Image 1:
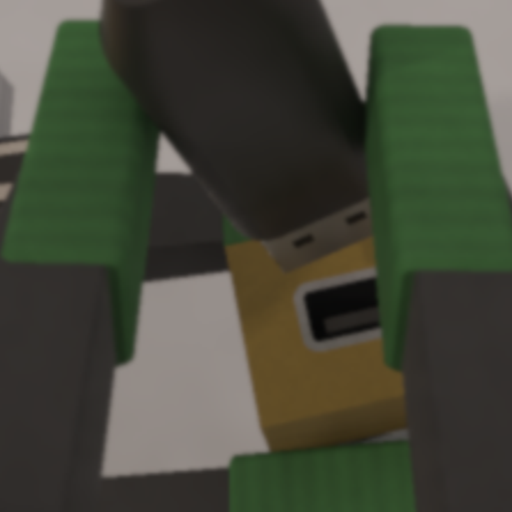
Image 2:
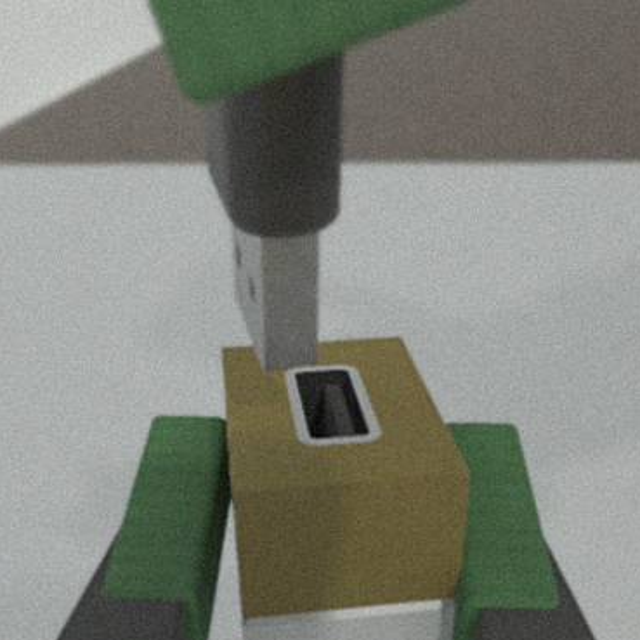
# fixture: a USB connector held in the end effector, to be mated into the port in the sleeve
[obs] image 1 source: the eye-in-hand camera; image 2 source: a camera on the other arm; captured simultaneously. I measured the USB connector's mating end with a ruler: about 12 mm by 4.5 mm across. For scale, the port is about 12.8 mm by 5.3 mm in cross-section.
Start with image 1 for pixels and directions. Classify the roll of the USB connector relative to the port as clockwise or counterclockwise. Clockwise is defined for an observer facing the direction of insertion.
Counterclockwise
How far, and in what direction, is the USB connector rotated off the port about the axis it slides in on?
8 degrees counterclockwise
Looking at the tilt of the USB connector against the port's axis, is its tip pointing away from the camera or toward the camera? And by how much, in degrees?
Away, 1°
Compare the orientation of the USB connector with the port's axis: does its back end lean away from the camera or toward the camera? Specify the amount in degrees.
Toward, 1°
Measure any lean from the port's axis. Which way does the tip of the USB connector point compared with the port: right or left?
Right
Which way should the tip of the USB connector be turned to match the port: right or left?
Left
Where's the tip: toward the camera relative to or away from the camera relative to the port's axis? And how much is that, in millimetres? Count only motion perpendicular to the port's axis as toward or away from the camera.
Away, 5 mm
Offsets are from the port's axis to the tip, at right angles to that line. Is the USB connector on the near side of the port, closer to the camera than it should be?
No
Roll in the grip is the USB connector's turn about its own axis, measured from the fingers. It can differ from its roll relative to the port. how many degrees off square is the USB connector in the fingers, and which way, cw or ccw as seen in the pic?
20° ccw
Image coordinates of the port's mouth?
(370, 303)
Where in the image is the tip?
(333, 229)
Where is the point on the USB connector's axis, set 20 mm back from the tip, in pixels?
(284, 144)
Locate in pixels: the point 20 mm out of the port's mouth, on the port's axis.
(363, 224)
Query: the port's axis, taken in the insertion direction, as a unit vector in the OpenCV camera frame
[0.11, 0.55, 0.83]
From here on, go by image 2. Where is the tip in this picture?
(274, 329)
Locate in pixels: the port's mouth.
(330, 402)
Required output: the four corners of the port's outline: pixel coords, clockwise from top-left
(293, 372), (347, 369), (371, 435), (309, 440)
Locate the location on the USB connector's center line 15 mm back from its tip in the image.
(270, 157)
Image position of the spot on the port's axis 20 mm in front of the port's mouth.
(329, 183)
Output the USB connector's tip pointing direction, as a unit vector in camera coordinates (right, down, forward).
[-0.02, 0.78, 0.62]
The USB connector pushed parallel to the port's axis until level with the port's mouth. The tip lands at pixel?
(277, 417)
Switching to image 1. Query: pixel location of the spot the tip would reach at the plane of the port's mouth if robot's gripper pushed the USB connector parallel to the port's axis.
(338, 262)
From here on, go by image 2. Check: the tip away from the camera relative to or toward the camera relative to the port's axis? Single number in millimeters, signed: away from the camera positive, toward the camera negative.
-3
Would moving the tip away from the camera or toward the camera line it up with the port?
Away
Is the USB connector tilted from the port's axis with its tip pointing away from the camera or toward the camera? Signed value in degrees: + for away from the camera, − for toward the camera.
9
